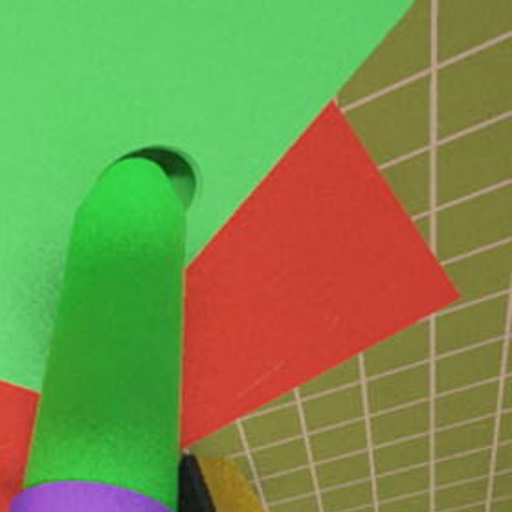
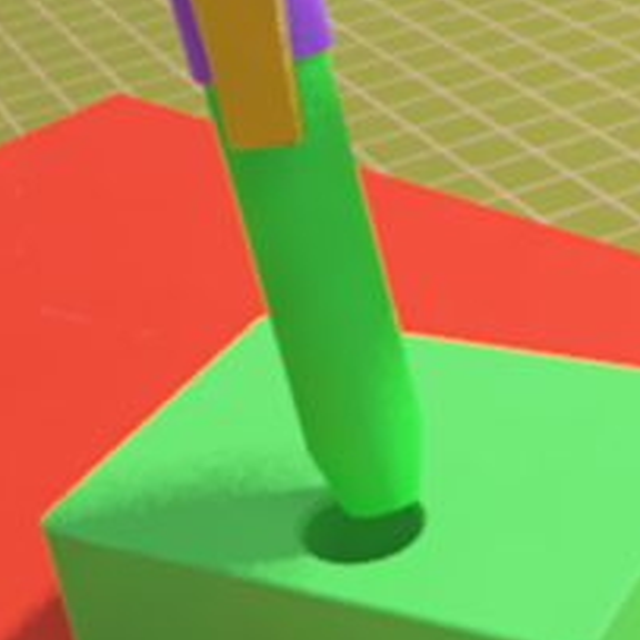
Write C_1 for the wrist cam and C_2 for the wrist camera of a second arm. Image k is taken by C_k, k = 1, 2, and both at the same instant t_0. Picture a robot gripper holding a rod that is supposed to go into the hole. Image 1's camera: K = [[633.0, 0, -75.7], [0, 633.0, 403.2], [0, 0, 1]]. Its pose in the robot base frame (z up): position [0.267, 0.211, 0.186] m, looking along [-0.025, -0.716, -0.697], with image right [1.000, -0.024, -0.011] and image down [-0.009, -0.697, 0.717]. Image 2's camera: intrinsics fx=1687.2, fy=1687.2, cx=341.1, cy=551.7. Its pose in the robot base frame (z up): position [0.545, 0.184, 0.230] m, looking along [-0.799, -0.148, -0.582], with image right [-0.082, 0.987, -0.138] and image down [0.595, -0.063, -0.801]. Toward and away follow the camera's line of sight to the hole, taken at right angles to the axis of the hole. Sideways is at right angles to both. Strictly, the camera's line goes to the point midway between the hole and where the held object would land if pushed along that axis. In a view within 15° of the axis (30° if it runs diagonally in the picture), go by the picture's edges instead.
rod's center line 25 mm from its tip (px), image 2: (345, 365)
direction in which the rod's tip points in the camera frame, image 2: [0.26, 0.90, 0.34]
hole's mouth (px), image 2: (360, 524)
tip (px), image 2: (382, 501)
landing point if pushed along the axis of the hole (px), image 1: (130, 183)
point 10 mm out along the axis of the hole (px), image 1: (156, 225)
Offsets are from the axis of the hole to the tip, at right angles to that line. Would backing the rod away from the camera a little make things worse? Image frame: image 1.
No
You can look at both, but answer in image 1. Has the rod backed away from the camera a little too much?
No
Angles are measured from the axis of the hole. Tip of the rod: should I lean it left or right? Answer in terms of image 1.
Left.
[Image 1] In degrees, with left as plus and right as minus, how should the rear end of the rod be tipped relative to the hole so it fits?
-17°
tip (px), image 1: (132, 188)
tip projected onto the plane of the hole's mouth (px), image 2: (384, 510)
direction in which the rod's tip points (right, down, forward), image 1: [0.25, -0.79, 0.56]
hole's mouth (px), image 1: (144, 200)
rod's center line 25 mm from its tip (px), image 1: (122, 271)
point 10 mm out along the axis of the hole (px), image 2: (352, 476)
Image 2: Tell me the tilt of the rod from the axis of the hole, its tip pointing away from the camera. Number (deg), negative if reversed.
-15
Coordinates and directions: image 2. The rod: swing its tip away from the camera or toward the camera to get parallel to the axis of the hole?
away
